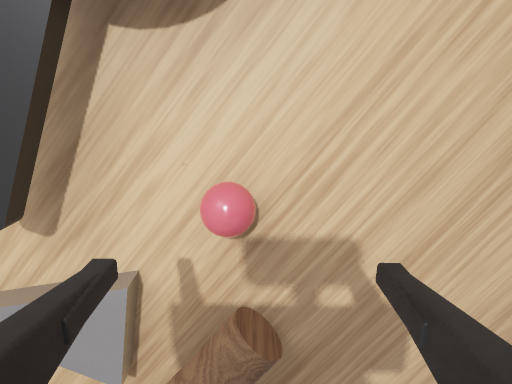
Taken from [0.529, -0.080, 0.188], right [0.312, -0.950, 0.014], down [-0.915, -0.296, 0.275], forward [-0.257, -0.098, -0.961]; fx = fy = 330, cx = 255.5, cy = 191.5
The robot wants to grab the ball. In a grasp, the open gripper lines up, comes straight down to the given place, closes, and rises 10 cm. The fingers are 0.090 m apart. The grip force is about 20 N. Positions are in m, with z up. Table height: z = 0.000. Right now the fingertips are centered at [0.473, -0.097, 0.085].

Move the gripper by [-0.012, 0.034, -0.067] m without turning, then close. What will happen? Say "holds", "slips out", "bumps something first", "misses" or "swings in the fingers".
holds

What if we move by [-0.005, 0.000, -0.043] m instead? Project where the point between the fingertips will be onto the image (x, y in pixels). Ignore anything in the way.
[246, 235]

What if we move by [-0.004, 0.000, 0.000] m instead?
[244, 279]

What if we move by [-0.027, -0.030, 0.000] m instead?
[300, 353]

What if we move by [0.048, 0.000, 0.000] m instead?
[294, 140]
